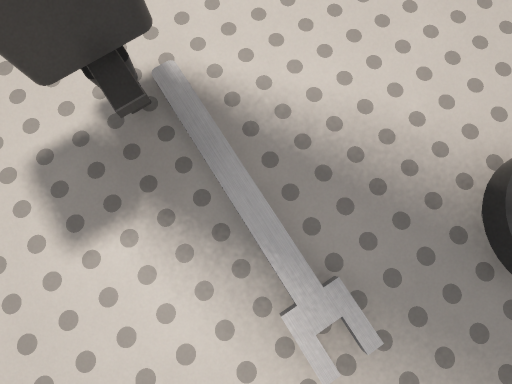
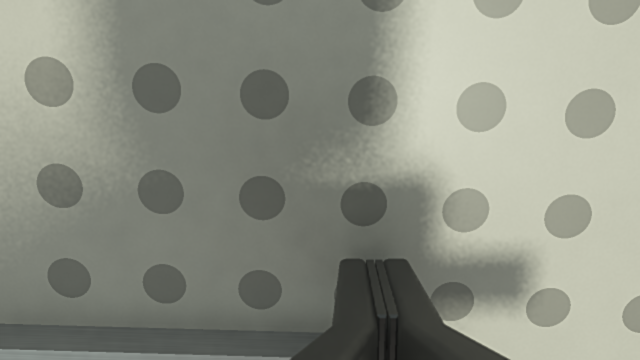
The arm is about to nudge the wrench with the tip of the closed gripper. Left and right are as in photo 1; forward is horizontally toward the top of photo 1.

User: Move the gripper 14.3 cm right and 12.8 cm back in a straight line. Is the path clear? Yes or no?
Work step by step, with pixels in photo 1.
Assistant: Path of the gripper's tip: (136, 99) to (381, 316)
Height above the table: 0.6 cm to 0.6 cm
After 3.4 cm, a finger hits the wrench at (182, 119).
Answer: No
